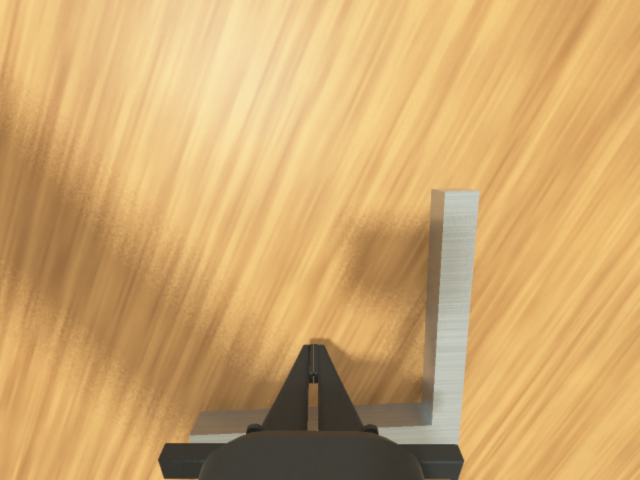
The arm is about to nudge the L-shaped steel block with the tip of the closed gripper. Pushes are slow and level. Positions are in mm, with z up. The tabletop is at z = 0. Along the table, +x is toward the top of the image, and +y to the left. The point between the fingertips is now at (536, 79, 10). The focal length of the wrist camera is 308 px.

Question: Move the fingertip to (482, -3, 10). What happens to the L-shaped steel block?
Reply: It slides along with almost no turn.
